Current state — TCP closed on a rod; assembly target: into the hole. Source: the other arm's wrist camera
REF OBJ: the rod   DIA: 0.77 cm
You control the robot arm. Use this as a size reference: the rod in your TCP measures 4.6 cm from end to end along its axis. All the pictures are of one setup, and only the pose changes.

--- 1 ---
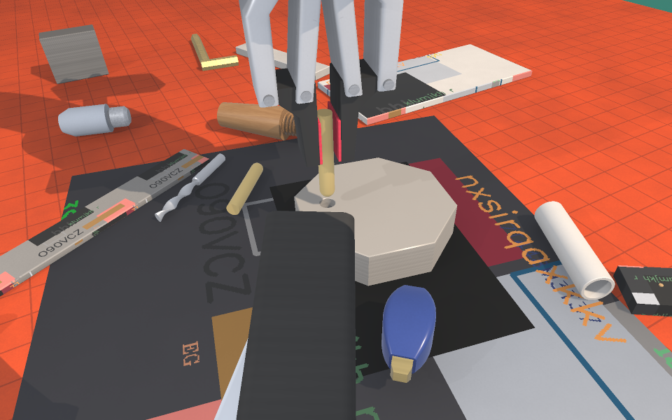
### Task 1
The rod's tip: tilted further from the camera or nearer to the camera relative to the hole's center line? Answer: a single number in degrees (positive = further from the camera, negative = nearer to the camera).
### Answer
0

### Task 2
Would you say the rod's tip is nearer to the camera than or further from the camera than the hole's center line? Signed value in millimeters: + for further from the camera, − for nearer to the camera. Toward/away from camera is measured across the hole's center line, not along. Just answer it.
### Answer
-1.7

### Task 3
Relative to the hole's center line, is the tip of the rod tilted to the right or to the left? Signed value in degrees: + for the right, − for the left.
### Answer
0
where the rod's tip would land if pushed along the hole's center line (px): (327, 204)
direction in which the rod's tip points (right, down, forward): [0.02, 0.79, 0.62]
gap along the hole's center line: 6.2 mm

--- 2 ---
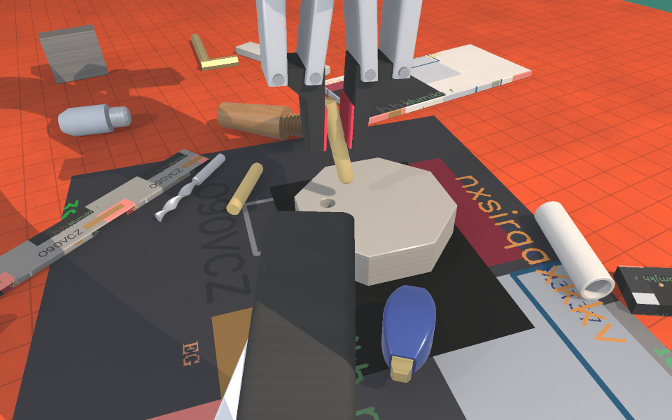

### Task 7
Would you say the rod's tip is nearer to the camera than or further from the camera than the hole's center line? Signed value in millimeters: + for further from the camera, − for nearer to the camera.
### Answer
2.8

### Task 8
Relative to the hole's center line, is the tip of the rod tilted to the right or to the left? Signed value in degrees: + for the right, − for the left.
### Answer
11
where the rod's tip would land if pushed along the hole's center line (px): (347, 198)
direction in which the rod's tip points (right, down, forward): [0.21, 0.77, 0.60]
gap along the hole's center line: 10.4 mm

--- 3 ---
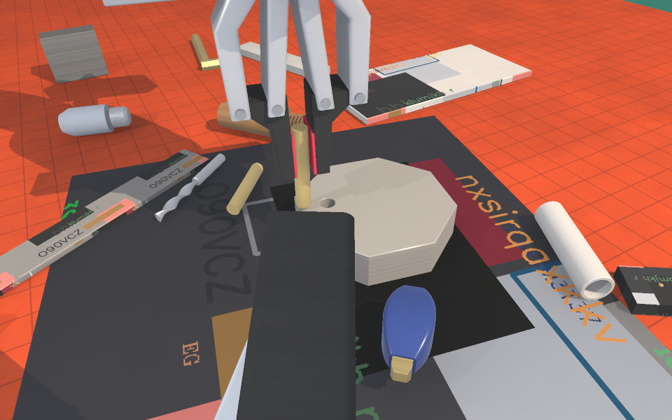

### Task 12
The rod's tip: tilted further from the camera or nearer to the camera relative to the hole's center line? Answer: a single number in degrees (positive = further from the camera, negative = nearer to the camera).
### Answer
0

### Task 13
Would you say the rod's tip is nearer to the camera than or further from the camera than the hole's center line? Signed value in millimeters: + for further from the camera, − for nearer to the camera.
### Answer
-2.9

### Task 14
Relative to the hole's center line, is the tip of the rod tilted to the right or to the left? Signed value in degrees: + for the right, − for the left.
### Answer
-1
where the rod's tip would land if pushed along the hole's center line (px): (303, 207)
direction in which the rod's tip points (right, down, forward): [0.00, 0.78, 0.62]
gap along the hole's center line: 0.2 mm

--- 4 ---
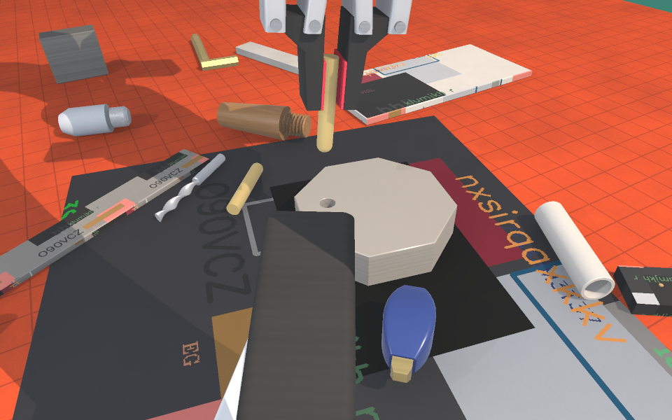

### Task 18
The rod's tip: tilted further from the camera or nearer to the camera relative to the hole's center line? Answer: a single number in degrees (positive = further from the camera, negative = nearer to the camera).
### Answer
-4

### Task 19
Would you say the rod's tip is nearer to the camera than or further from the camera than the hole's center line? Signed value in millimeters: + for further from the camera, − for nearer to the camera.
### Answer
3.5

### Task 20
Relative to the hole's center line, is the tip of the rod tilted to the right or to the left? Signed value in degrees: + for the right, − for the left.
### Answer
-6
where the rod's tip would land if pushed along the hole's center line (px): (326, 198)
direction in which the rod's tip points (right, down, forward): [-0.07, 0.82, 0.56]
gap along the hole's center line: 28.9 mm

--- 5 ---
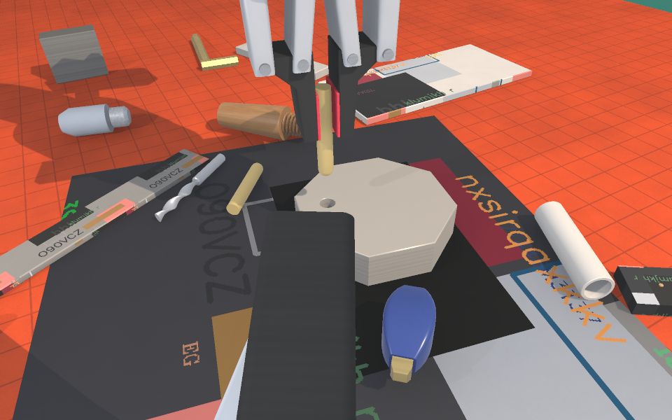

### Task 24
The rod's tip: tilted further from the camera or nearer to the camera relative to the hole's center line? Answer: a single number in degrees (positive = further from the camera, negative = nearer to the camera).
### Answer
0

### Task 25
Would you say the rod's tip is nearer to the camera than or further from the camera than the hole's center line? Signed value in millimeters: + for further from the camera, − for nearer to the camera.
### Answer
0.0

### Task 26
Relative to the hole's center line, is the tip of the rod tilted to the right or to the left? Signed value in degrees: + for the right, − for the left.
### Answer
0
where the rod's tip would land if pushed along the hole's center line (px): (327, 202)
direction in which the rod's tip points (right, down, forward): [0.02, 0.79, 0.62]
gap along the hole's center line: 17.6 mm

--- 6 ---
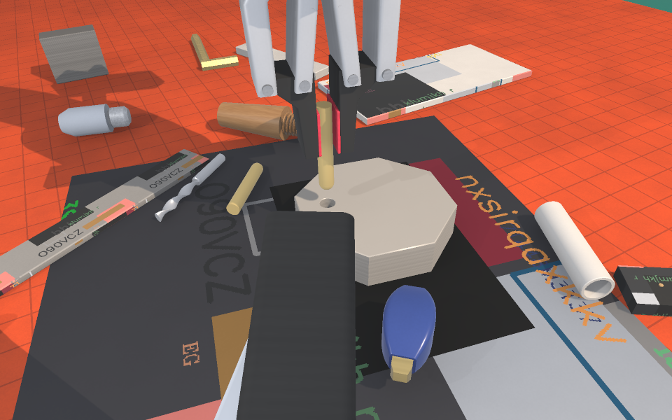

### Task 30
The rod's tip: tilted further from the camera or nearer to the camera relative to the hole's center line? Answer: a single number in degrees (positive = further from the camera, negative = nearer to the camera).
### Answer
0

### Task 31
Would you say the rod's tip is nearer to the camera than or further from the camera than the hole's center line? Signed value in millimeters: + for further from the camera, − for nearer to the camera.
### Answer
-0.1

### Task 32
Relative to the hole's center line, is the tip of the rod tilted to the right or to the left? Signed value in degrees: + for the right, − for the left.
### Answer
0
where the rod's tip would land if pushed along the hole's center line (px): (327, 202)
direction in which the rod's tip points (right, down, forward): [0.02, 0.78, 0.62]
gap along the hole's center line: 9.3 mm

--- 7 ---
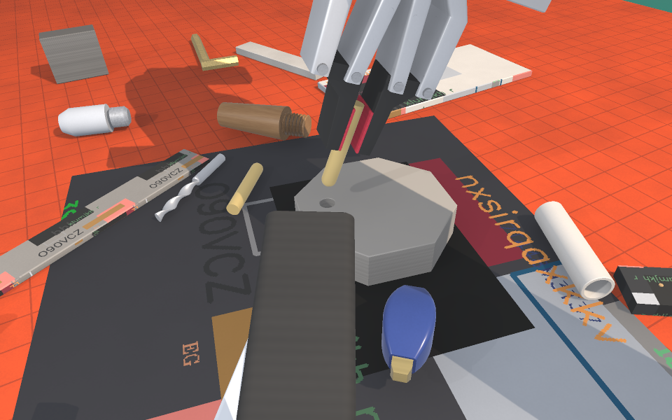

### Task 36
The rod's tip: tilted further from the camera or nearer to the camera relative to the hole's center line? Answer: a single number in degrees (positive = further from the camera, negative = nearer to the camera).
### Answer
-4

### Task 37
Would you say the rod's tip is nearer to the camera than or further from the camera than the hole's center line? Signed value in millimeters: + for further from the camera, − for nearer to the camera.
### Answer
2.3

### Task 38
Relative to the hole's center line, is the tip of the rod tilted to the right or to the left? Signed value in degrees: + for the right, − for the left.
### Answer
-19
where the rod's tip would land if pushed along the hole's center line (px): (327, 200)
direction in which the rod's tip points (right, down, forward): [-0.31, 0.80, 0.52]
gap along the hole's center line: 9.4 mm
